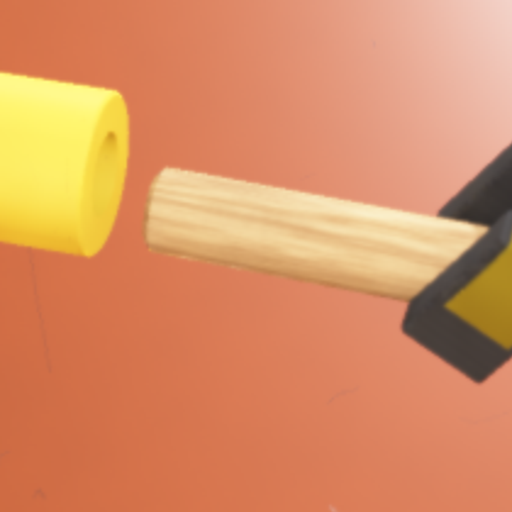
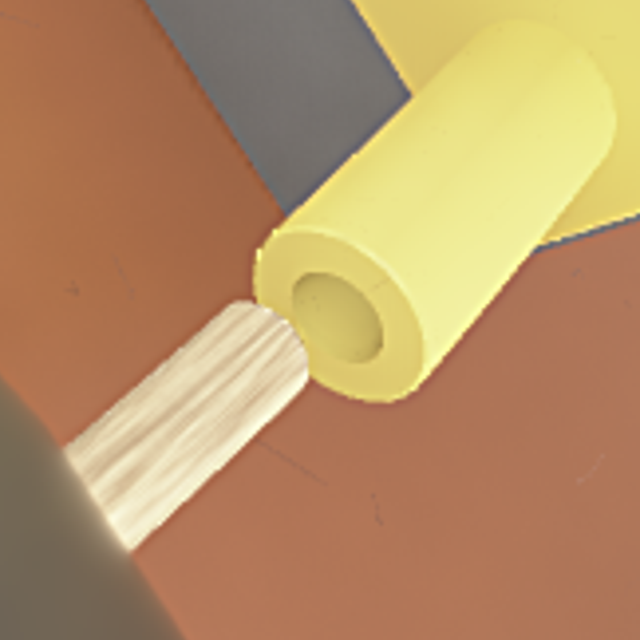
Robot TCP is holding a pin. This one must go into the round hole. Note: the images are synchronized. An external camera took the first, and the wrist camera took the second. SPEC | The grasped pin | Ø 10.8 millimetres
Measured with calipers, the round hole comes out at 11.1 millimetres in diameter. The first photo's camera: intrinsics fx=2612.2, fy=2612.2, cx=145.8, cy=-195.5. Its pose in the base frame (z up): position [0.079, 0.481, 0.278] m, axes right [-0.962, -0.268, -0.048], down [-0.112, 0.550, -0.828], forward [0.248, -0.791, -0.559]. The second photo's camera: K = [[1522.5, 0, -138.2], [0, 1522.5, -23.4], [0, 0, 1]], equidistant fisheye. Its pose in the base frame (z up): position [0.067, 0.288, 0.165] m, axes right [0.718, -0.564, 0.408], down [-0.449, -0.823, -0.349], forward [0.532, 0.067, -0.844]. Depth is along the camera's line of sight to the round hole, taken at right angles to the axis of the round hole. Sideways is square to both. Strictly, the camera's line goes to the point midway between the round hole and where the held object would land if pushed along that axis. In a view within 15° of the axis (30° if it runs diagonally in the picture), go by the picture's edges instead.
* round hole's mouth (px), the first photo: [105, 174]
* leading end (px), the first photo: [153, 208]
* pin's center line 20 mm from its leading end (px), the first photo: [306, 237]
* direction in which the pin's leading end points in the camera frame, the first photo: [-0.95, -0.14, 0.27]
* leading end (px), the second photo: [269, 343]
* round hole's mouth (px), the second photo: [336, 318]
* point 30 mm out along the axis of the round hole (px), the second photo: [145, 510]
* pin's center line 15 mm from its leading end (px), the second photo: [170, 434]
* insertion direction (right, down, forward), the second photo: [0.73, -0.44, 0.53]
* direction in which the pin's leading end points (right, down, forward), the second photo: [0.74, -0.42, 0.52]
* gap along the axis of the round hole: 7.1 mm
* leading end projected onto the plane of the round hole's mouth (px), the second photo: [310, 301]
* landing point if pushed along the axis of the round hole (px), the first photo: [100, 199]
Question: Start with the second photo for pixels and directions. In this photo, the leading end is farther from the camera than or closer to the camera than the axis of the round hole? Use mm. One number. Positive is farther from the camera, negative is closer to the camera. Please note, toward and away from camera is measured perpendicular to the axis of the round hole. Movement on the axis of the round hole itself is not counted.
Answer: 1.1
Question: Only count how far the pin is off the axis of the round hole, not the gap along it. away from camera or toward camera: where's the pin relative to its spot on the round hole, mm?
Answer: away from camera, 1.1 mm
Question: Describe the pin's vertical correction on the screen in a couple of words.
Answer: Move it down
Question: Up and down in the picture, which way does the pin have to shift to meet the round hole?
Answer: Down
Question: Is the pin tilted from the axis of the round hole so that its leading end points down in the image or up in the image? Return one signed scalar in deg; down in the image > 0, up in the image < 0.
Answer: 1.3
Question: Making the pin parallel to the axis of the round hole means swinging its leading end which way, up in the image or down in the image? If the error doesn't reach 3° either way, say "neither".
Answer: neither
